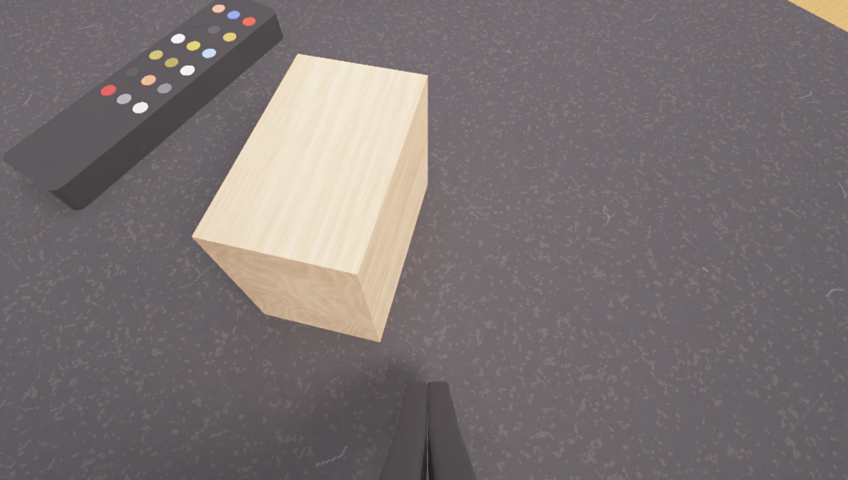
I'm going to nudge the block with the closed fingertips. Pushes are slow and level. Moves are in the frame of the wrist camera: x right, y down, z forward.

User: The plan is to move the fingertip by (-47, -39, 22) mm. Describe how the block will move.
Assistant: It slides, and turns clockwise by about 20° (seen from above).

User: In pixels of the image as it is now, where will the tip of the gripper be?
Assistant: (309, 283)

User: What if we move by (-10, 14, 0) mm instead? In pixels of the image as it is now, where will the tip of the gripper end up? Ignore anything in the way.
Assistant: (397, 443)

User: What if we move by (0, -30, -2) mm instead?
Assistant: (427, 316)

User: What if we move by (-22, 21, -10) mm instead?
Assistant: (360, 479)

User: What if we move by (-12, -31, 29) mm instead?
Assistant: (397, 300)
